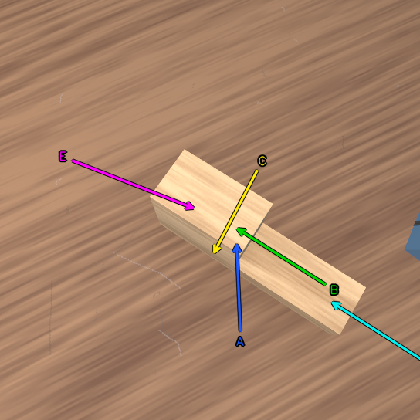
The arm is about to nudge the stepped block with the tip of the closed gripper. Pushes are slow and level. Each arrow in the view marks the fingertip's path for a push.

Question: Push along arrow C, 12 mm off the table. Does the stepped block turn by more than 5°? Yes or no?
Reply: Yes
